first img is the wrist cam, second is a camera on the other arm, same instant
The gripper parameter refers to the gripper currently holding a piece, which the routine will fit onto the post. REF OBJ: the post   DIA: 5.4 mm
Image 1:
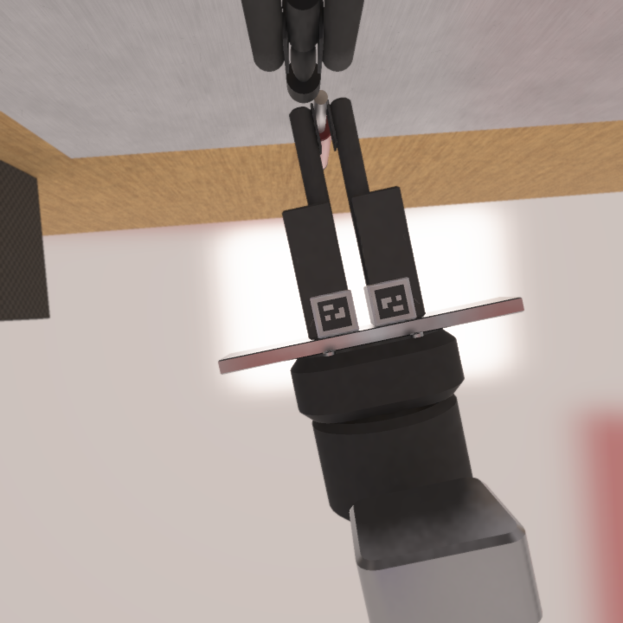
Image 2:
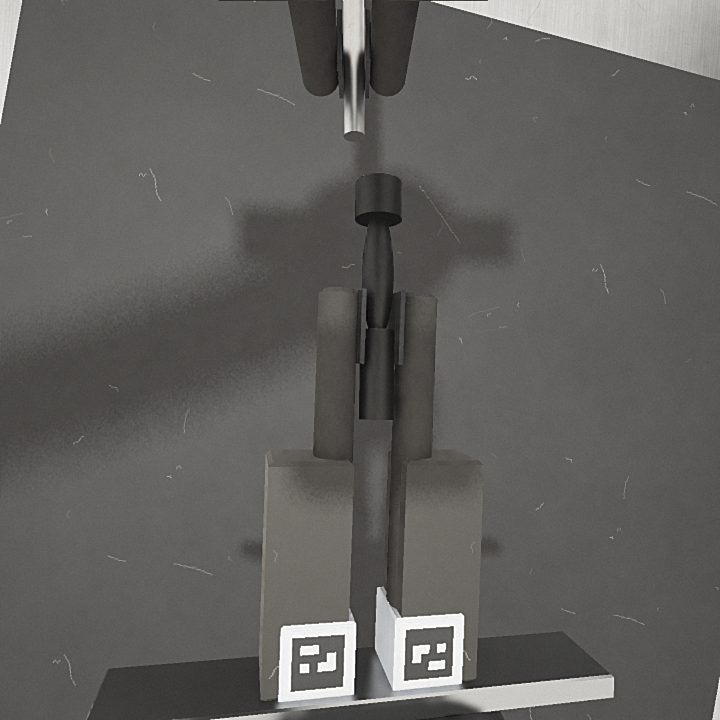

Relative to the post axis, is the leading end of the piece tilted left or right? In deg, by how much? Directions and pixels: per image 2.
Right, 1°
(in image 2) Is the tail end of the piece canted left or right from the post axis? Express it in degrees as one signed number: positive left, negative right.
1
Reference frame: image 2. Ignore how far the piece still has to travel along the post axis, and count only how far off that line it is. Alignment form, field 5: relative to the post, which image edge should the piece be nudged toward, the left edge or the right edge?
Left edge
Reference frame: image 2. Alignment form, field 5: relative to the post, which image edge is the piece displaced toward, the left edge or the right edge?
Right edge
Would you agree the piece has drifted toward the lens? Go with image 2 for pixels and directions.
No
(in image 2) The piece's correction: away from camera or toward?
Toward the camera.
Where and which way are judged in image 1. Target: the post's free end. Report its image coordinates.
[320, 97]
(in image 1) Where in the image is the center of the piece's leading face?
[303, 86]
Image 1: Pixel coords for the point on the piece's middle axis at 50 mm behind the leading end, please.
[302, 11]
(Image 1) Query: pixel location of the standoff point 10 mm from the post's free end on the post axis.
[321, 87]
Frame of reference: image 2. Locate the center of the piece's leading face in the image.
[378, 182]
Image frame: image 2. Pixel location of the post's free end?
[354, 136]
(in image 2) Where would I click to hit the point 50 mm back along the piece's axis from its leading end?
[376, 381]
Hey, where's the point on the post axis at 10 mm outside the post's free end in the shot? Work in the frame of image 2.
[354, 174]
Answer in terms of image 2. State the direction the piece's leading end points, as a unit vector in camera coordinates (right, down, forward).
[0.01, -1.00, 0.09]
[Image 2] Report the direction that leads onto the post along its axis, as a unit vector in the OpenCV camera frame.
[-0.01, -1.00, 0.09]
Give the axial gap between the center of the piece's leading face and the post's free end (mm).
11.4 mm
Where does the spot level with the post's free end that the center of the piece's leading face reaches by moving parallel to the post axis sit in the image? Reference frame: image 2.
[378, 139]
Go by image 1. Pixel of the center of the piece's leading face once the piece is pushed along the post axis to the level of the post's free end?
[304, 97]
